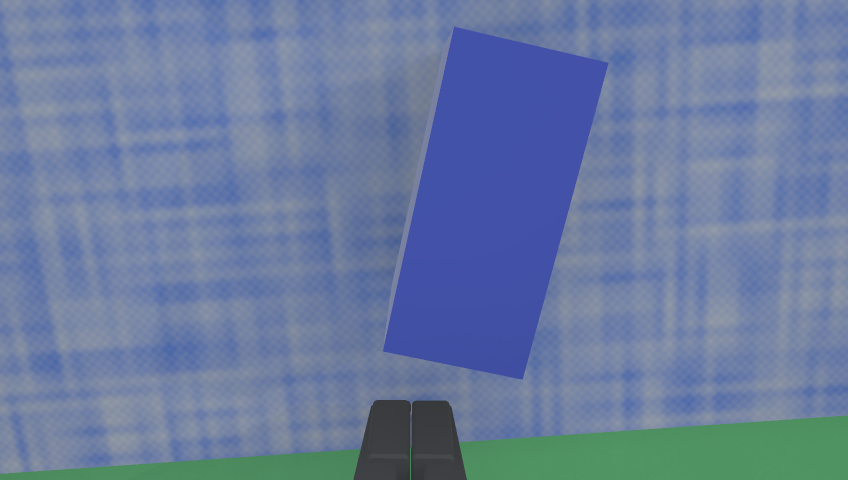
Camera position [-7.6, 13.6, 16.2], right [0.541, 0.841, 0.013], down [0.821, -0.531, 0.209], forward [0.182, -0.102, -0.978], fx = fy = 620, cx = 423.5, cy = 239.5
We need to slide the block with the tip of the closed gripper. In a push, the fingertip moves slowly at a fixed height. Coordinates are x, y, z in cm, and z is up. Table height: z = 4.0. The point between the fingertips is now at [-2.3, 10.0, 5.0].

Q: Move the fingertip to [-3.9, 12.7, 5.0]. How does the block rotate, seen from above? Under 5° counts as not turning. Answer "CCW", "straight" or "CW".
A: CCW

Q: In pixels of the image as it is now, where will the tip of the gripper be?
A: [481, 299]

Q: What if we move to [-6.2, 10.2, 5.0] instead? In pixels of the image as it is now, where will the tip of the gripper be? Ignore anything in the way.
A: [302, 268]

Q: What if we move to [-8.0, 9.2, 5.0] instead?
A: [199, 220]

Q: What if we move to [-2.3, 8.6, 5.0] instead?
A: [350, 471]
